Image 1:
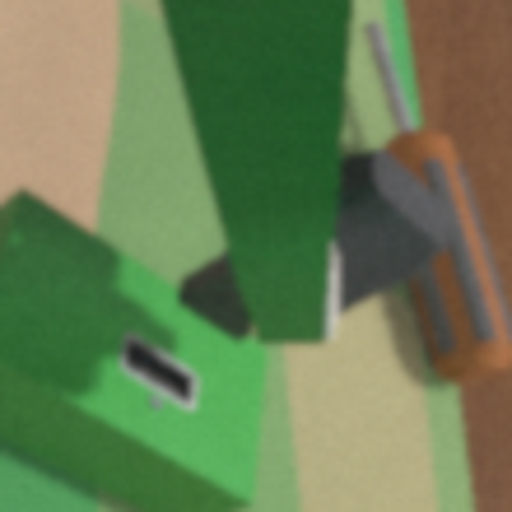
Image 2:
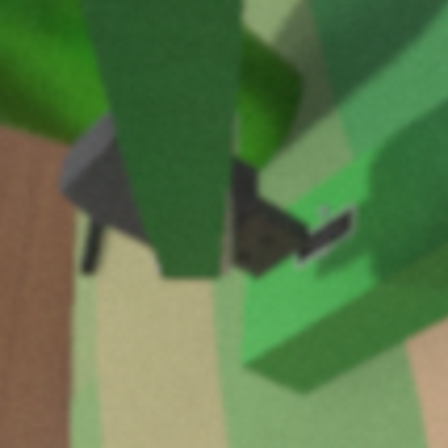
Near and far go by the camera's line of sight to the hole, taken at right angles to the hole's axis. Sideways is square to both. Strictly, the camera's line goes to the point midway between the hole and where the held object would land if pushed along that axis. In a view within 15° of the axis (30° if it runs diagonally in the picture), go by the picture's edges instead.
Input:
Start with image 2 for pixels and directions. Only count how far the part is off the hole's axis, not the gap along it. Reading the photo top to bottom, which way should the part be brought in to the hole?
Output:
Toward the top

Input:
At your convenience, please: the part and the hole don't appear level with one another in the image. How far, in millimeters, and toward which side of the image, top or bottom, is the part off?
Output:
Toward the bottom, 5.5 mm

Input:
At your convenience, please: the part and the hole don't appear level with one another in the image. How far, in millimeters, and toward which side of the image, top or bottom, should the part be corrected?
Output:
Toward the top, 5.5 mm

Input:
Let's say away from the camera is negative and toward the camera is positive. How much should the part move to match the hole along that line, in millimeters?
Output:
-4.8 mm

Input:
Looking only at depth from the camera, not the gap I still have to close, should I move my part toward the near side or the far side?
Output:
Toward the far side.
